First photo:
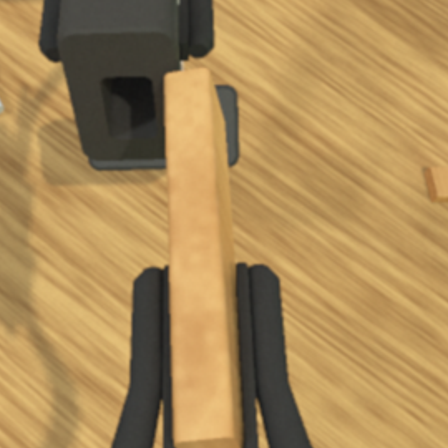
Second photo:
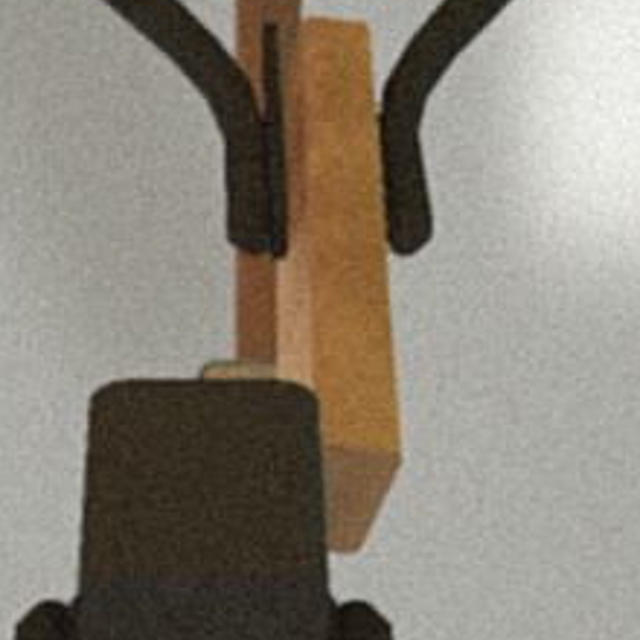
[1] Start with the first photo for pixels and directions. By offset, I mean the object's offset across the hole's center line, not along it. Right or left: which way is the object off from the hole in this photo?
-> It's off to the right.
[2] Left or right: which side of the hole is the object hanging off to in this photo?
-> right
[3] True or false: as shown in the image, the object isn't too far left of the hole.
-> True
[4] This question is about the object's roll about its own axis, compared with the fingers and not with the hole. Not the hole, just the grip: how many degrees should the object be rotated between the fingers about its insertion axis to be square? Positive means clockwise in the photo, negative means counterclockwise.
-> 10°
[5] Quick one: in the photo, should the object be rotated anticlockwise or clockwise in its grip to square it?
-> It should be rotated clockwise in its grip.
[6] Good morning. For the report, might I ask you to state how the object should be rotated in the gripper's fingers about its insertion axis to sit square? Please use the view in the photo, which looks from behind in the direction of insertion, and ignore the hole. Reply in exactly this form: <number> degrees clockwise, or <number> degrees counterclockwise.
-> 10 degrees clockwise
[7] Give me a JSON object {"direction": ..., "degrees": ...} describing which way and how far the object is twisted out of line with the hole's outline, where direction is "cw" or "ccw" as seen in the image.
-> {"direction": "ccw", "degrees": 10}
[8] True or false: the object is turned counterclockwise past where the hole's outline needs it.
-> True
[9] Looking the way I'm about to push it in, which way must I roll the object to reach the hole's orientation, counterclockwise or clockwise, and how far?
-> Clockwise, 10°.
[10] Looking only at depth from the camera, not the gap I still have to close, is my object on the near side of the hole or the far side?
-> It's on the near side.
